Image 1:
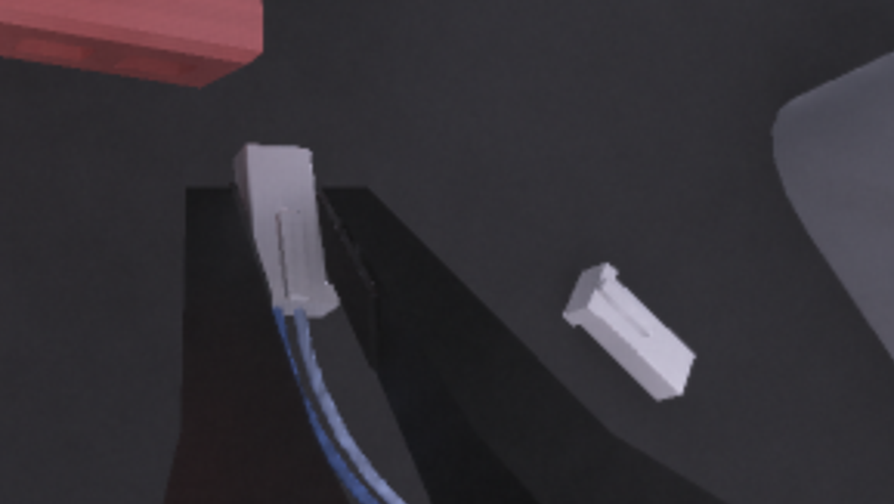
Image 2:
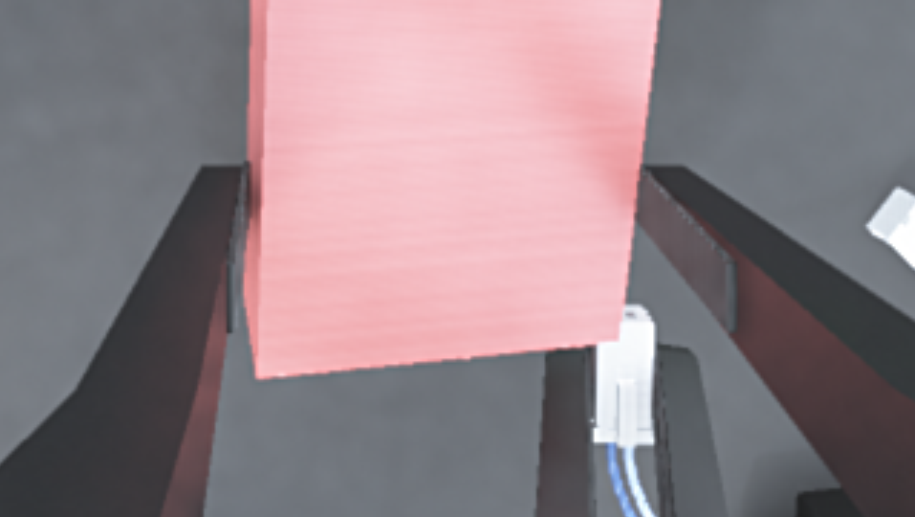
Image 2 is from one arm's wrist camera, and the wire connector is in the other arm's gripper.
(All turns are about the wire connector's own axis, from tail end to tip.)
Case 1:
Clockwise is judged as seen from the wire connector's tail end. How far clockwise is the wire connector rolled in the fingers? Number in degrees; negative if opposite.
12
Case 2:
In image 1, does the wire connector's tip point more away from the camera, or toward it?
Away
